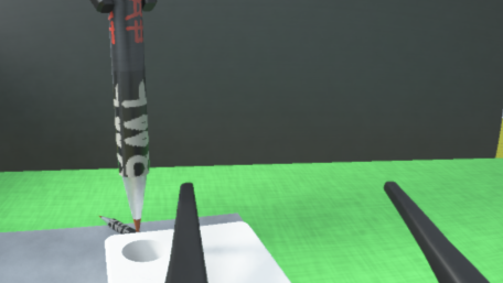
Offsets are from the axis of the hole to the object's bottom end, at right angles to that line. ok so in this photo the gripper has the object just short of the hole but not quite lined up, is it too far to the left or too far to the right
too far to the left

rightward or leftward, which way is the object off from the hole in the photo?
leftward
